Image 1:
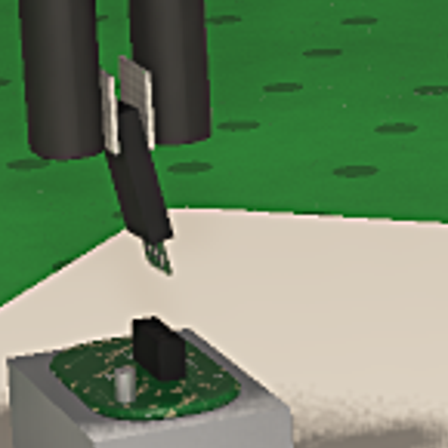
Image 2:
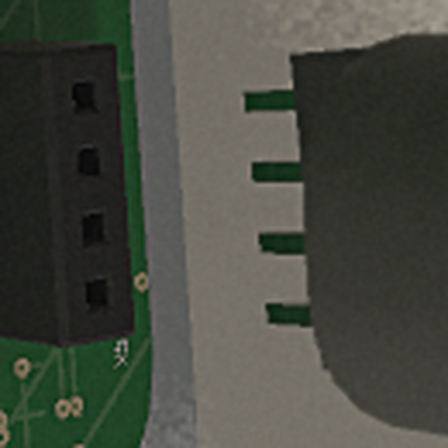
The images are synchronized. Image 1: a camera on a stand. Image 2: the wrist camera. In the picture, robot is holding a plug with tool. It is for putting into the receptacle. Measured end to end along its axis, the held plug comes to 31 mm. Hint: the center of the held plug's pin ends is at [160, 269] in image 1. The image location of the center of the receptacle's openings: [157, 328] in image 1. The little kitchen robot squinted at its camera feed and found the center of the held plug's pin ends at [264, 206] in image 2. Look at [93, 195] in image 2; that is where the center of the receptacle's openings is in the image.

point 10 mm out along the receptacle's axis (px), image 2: [229, 208]
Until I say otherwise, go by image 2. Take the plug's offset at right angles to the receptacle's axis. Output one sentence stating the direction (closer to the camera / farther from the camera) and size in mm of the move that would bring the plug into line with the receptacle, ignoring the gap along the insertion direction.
Move it 1 mm closer to the camera.
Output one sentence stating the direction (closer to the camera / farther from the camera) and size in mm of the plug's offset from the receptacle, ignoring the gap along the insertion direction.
The plug is 1 mm farther from the camera.
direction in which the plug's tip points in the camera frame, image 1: [0.25, 0.94, 0.23]
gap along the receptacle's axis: 11 mm
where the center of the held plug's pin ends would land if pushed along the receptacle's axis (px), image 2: [112, 192]
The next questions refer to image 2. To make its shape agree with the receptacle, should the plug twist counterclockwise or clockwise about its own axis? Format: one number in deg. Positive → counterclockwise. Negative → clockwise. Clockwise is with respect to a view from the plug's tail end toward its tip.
1.3
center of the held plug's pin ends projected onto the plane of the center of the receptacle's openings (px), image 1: [164, 327]
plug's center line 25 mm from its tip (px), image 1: [123, 138]
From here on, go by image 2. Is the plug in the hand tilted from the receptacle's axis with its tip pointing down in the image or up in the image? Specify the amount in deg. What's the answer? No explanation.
down, 3.0°
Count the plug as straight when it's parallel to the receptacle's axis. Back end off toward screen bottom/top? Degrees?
Toward screen top, 3.0°
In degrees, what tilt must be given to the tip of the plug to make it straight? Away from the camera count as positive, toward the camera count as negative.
-11.5°
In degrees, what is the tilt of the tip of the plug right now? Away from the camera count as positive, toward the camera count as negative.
+11.5°
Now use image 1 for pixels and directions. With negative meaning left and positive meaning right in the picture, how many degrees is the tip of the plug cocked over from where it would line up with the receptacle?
11.7°
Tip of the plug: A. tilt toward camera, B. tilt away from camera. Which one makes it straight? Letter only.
B
